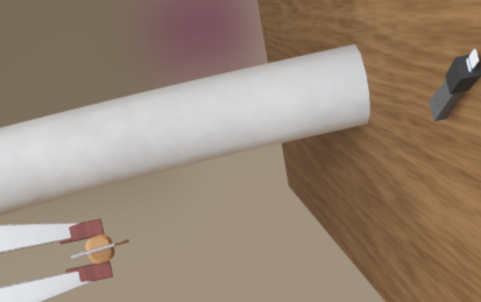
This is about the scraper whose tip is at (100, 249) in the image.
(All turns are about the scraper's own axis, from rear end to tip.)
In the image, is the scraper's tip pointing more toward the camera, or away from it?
toward
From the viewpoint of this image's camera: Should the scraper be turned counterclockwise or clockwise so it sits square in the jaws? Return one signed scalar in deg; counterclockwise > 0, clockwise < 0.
-5
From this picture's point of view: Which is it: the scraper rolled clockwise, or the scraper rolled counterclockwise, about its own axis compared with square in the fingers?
counterclockwise
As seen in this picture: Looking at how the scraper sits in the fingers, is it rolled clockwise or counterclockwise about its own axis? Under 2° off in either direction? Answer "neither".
counterclockwise
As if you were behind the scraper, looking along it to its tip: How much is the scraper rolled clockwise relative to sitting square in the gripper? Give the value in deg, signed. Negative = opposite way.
5
